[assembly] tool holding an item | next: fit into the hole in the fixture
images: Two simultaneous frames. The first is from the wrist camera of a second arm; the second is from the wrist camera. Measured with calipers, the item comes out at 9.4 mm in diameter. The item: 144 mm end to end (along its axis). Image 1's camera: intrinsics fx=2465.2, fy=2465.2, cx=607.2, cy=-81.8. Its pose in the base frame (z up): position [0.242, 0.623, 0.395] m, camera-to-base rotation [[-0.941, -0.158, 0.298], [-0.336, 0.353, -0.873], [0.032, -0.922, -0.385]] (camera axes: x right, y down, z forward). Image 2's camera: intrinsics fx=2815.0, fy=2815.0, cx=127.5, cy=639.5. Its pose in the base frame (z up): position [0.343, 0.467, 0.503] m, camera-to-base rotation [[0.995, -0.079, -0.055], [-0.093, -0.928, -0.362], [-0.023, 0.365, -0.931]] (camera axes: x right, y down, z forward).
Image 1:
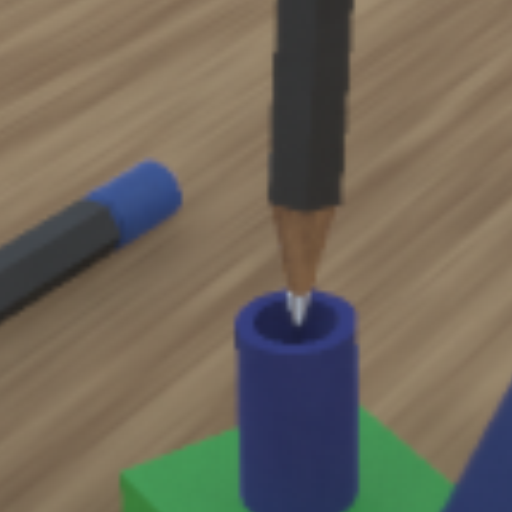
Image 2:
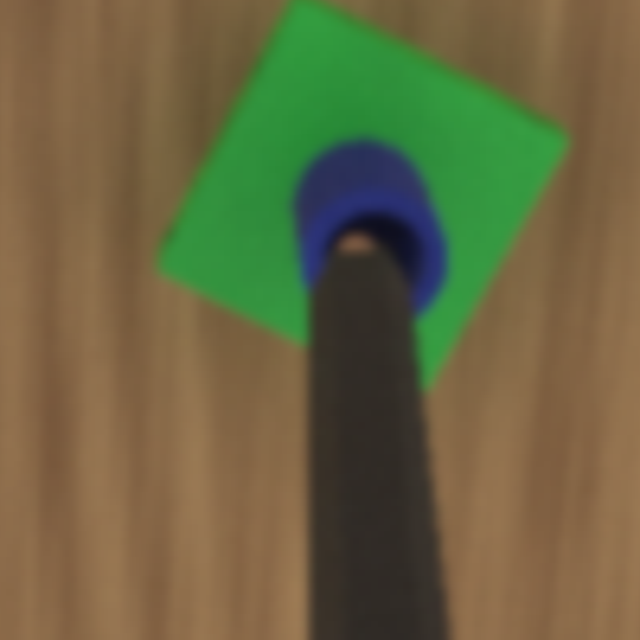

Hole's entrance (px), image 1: (296, 320)
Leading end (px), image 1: (297, 321)
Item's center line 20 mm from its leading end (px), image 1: (306, 164)
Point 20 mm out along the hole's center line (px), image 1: (293, 169)
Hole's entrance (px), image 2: (374, 261)
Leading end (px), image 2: (356, 238)
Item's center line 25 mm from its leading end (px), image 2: (361, 324)
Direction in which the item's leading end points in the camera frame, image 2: [0.06, -0.42, 0.90]
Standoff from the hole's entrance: 2.0 mm
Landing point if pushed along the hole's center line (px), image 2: (355, 233)
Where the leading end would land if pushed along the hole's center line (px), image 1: (297, 336)
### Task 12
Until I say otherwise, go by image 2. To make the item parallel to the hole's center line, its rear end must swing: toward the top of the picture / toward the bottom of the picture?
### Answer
Up
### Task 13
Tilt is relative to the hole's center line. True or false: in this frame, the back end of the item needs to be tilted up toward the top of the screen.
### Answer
True
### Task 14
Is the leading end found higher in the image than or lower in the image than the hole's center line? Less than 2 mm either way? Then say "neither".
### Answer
Higher
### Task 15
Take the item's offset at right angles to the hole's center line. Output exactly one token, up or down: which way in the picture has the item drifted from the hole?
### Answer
up
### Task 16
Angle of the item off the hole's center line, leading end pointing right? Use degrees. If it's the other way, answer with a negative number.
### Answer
2
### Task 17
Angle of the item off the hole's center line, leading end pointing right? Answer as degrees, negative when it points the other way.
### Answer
2
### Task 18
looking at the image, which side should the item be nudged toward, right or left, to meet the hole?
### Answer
right
